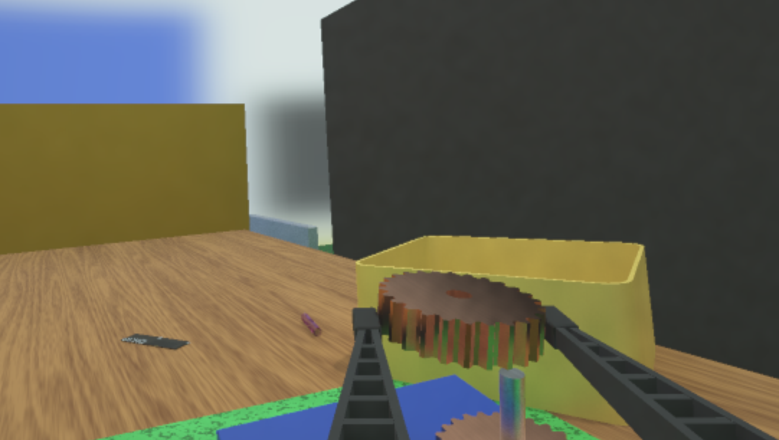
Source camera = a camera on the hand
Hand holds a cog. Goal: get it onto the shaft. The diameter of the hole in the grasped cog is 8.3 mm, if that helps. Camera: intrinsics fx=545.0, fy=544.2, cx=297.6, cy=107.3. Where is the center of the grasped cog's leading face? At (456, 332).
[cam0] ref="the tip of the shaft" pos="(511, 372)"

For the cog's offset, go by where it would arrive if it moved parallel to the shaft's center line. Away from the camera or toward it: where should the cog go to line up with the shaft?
Away from it
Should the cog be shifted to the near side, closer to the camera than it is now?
No
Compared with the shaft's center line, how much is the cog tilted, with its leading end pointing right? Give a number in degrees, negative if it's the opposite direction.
-4
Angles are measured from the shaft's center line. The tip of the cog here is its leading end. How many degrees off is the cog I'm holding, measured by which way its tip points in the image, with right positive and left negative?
-4°
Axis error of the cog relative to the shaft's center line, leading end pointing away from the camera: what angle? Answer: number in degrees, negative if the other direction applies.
-1
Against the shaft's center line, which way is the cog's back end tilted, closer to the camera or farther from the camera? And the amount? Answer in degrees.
farther, 1°
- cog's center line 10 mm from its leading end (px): (458, 301)
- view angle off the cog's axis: 70°
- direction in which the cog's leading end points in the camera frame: [-0.06, 1.00, -0.01]
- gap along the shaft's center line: 16.2 mm
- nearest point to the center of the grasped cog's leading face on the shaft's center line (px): (511, 324)
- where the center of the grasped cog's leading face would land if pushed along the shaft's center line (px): (457, 382)
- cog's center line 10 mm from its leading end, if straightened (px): (456, 301)
